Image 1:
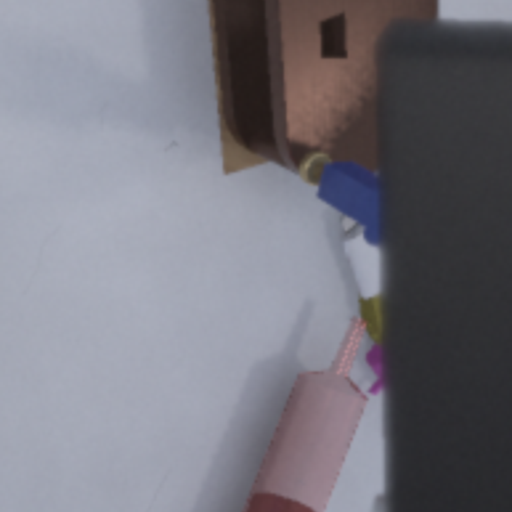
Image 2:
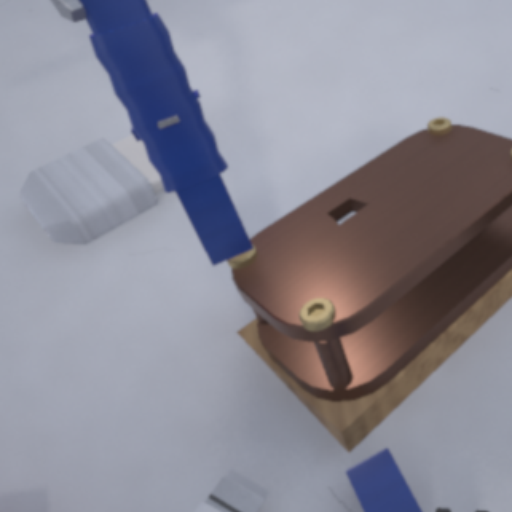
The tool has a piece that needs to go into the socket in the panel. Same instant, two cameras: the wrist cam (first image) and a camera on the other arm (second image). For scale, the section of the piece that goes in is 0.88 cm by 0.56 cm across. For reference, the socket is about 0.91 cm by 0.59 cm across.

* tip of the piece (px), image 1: (332, 180)
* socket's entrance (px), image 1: (333, 37)
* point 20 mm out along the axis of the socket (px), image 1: (403, 58)
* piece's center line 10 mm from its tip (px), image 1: (360, 197)
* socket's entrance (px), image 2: (346, 209)
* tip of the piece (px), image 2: (231, 251)
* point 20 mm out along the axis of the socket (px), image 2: (325, 134)
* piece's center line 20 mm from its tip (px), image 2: (192, 168)
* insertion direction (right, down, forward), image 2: [0.18, 0.81, 0.56]
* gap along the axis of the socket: 4 mm
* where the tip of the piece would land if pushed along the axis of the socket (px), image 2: (238, 265)
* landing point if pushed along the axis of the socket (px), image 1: (319, 174)
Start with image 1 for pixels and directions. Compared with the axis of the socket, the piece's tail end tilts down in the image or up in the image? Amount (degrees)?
3 degrees down
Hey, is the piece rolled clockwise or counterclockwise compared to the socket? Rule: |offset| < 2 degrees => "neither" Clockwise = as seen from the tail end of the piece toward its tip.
clockwise
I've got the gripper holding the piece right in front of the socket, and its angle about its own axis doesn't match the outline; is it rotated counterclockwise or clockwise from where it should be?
It's rotated 20° clockwise from where it should be.
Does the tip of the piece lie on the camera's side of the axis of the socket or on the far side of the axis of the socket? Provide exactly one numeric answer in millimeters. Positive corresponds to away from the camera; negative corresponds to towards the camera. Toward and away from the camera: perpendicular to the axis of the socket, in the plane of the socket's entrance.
9
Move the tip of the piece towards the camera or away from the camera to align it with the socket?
towards
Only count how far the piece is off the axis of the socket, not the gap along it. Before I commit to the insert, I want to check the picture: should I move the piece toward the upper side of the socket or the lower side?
Move it toward the upper side in the picture.
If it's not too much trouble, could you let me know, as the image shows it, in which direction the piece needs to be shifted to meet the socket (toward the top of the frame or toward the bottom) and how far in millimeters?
Toward the top of the frame, 25 mm
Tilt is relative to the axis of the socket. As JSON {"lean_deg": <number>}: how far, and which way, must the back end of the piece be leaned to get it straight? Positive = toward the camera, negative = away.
{"lean_deg": -6}
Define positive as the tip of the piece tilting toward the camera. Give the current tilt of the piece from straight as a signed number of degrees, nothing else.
-6
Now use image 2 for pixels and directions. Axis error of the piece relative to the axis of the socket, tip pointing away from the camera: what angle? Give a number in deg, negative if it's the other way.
-6
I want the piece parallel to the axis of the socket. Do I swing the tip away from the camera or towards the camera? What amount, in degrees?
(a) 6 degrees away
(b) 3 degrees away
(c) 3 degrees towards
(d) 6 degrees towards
a
